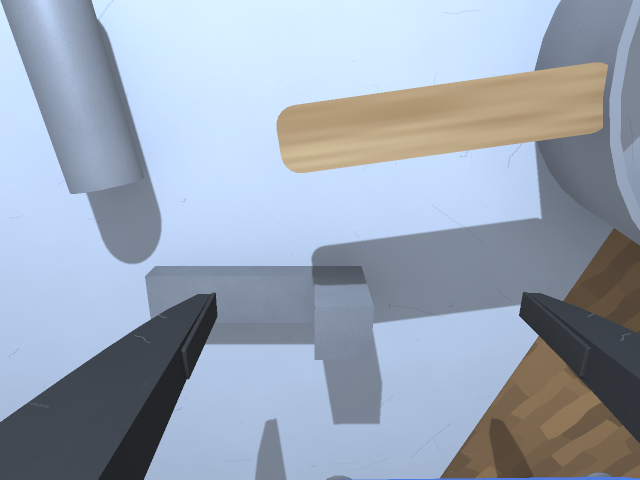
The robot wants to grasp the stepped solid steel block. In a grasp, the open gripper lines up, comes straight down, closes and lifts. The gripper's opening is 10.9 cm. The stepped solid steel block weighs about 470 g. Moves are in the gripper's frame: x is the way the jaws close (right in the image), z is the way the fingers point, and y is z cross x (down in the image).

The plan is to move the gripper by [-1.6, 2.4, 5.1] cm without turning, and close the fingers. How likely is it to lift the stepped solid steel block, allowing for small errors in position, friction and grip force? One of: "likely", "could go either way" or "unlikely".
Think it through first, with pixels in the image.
Open fingertips: [210, 301] and [431, 300]
Their height above the table: 1.9 cm
Way in: clear.
The fingers overlap it by 2.7 cm from their tips.
Width at the pads: 2.4 cm
Once gripped, the pads press on it head-on.
Weight: about 470 g
Center of mass: [285, 301], 2.8 cm horizontally from the middle of where it's gripped
The pads can hold that.
Answer: likely

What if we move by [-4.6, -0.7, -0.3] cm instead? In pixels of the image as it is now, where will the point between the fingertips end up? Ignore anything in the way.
[238, 289]

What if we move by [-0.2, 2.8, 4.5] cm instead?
[351, 313]
